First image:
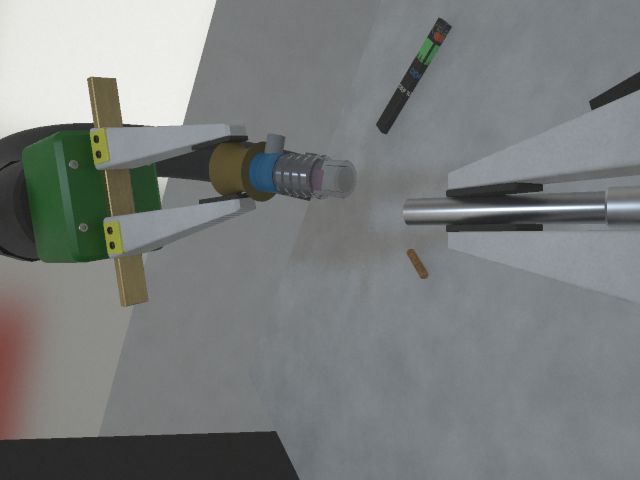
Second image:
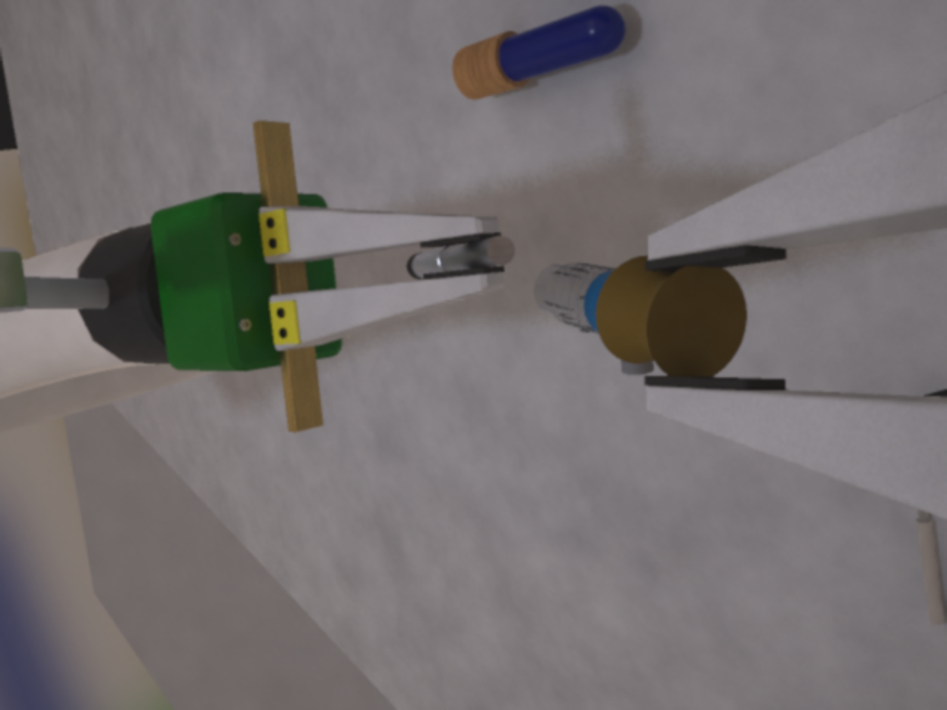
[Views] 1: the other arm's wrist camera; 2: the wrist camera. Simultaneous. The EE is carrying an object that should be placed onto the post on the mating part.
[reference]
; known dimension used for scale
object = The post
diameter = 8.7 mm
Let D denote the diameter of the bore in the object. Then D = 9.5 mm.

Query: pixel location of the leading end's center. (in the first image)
(346, 179)
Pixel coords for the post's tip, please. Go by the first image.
(408, 212)
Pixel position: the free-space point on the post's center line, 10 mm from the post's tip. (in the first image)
(381, 212)
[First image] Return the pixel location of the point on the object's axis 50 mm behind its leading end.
(249, 170)
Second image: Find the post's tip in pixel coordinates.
(501, 250)
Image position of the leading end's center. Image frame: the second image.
(555, 289)
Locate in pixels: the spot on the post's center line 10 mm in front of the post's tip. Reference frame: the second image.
(512, 248)
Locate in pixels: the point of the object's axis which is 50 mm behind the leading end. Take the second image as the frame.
(665, 315)
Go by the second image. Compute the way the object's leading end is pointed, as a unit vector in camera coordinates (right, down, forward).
[-0.37, -0.18, 0.91]
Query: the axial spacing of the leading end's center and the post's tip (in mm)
27 mm
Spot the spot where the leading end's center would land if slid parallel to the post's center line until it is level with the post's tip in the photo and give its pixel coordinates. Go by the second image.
(521, 290)
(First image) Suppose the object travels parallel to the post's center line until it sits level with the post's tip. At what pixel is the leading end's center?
(415, 175)
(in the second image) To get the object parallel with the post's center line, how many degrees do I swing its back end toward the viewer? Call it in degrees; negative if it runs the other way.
5
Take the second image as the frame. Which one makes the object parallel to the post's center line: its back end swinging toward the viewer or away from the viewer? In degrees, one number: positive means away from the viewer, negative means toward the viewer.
-5
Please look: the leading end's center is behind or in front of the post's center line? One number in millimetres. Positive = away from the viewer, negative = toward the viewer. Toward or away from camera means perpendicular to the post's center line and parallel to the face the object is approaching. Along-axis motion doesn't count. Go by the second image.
5
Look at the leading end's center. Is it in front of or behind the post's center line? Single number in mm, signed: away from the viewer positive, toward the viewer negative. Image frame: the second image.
5
